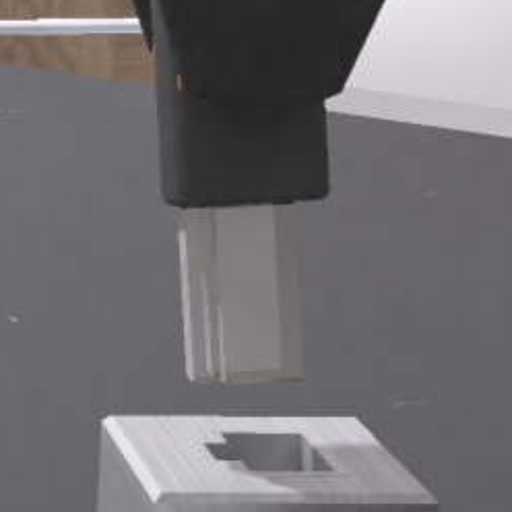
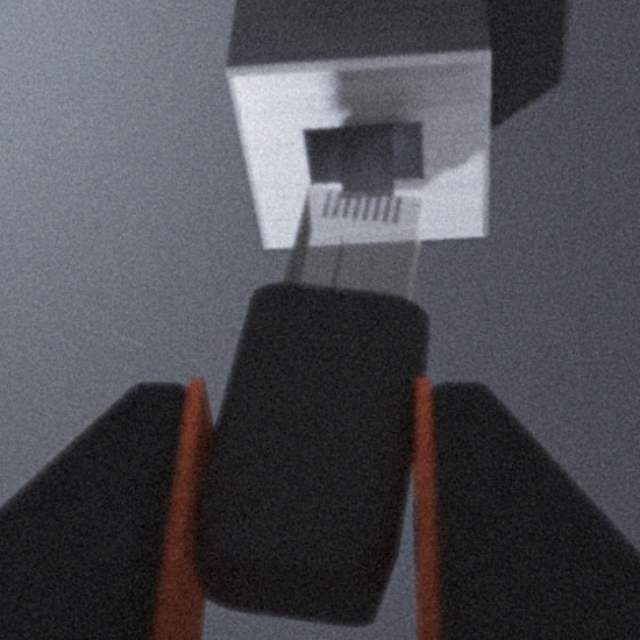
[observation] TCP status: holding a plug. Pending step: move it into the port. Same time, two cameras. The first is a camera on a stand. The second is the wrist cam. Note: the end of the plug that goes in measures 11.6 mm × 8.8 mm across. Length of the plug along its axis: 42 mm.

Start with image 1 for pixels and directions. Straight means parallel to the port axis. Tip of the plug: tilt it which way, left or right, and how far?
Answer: 7° to the left
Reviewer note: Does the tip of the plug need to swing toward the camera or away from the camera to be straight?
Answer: The tip needs to swing 8° away from the camera.
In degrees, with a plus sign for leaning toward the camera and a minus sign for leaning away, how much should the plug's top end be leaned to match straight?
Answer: +8°
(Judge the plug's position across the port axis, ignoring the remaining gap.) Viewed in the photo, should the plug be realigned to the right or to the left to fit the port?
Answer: Right
